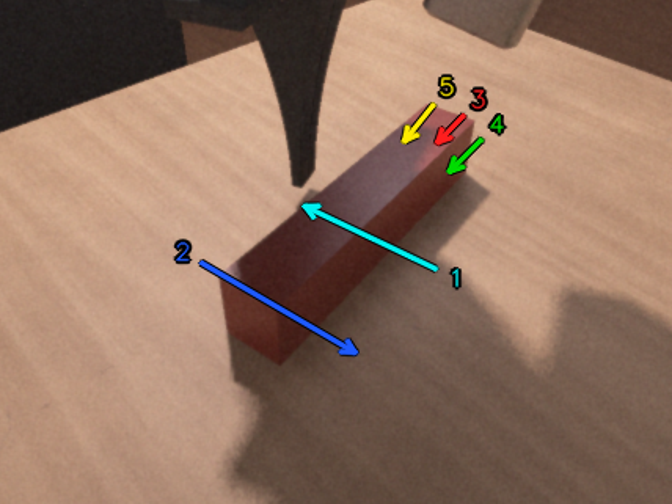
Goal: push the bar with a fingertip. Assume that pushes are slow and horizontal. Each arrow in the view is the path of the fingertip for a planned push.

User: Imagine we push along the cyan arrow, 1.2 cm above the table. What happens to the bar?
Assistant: It slides, and turns clockwise by about 30° (seen from above).

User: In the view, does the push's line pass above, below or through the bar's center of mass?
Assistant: Below it

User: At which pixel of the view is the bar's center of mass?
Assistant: (365, 214)
